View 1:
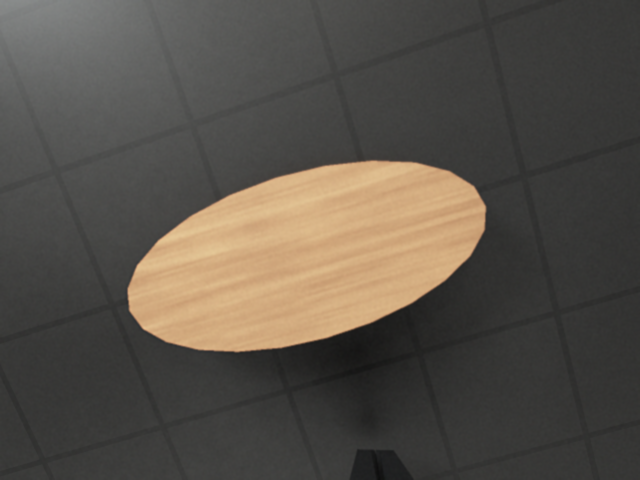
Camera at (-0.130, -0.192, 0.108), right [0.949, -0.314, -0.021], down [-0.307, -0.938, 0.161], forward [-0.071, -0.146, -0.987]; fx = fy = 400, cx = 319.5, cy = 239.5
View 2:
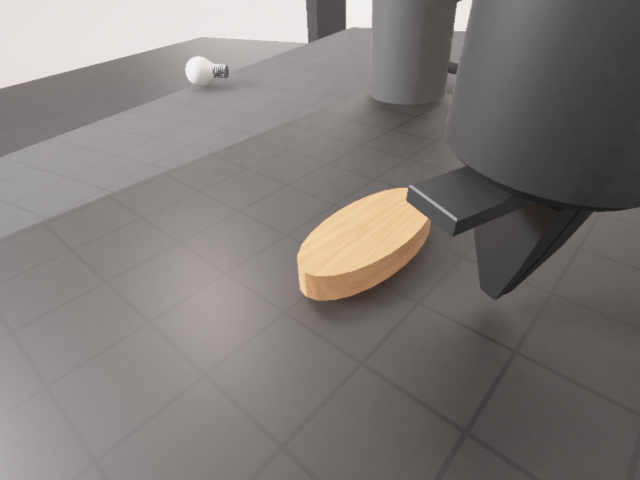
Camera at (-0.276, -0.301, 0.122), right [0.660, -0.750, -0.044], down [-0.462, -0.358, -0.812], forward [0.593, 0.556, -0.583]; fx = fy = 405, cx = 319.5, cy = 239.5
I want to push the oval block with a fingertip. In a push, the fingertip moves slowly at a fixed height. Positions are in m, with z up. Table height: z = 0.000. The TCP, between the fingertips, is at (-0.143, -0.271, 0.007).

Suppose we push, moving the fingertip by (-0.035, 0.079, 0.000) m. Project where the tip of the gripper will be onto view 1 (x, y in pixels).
(155, 231)

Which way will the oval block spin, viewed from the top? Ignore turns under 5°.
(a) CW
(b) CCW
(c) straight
a
